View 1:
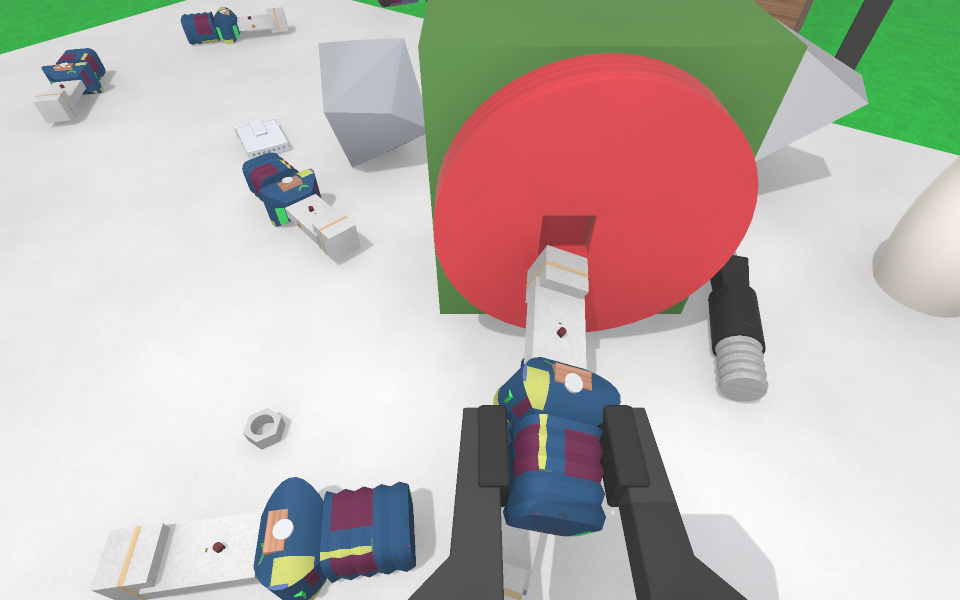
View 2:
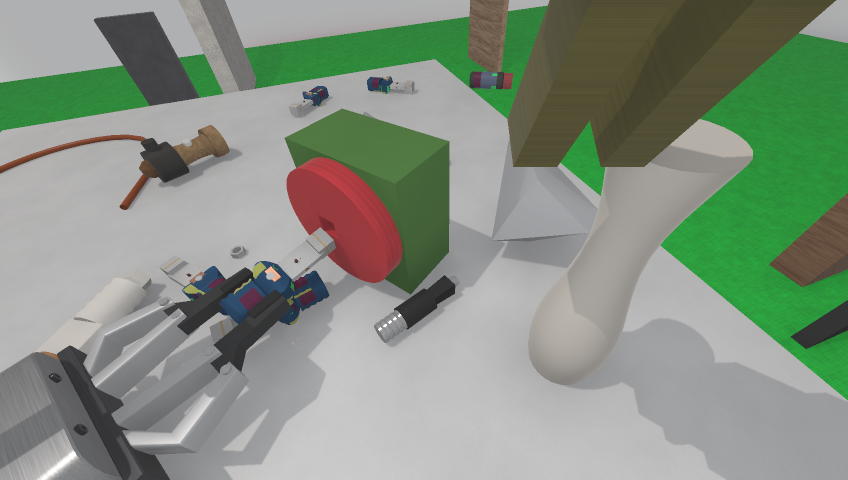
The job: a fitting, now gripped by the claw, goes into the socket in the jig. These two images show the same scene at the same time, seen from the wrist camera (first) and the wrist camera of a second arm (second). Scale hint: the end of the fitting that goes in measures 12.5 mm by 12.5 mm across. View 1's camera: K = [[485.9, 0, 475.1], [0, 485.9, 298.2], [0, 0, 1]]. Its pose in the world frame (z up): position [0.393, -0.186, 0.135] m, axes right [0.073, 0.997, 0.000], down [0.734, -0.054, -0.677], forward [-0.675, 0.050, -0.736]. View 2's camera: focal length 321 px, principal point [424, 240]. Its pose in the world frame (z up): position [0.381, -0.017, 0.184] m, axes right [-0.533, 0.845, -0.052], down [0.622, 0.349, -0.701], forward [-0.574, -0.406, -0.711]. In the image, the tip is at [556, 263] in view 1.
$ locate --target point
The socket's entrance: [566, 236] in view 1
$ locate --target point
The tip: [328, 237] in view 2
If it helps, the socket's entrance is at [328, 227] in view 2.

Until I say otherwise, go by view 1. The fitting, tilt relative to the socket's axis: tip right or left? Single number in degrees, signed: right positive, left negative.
8
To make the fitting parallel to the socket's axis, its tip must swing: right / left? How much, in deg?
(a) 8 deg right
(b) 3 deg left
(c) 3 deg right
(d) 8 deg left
d
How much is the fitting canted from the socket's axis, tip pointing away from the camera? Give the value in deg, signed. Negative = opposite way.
-6
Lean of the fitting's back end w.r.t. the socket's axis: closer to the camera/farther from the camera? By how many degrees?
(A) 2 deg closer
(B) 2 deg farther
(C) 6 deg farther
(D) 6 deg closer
C
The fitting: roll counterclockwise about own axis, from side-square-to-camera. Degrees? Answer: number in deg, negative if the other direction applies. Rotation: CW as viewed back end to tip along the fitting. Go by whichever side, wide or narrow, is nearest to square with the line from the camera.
-27
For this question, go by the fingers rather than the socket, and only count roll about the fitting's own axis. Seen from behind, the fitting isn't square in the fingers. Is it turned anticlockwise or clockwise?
clockwise
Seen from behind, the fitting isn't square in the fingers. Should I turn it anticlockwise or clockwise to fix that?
anticlockwise
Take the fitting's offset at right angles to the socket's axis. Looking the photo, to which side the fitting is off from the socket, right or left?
Left
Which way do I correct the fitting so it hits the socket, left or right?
right
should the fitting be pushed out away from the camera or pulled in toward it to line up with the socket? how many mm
pulled in toward the camera, 8.2 mm
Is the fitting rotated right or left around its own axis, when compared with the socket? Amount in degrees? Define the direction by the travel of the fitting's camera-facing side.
20 deg right
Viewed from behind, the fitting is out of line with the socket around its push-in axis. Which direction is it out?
Clockwise
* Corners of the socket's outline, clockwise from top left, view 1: [542, 215], [596, 215], [587, 255], [537, 255]
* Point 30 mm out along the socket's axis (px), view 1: [582, 320]
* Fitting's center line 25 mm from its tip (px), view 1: [555, 338]
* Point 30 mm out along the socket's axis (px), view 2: [289, 257]
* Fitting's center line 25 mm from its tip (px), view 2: [297, 263]
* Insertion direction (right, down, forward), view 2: [0.59, -0.59, 0.54]
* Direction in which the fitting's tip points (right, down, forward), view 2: [0.66, -0.63, 0.39]
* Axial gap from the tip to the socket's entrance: 1.4 mm
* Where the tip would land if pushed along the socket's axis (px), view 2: [330, 236]
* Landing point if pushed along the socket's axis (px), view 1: [556, 260]
